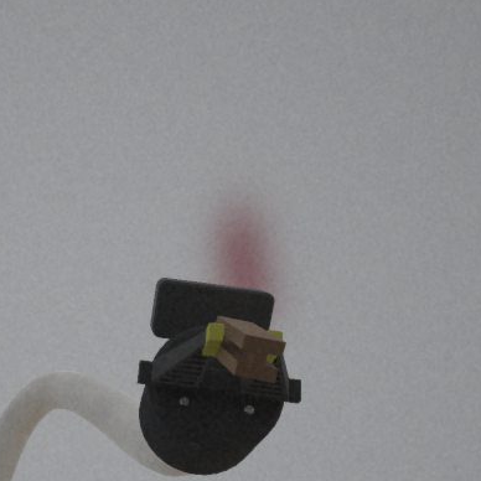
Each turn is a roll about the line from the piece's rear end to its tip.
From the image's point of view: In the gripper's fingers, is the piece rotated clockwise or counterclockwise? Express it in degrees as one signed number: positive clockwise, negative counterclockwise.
+5.3
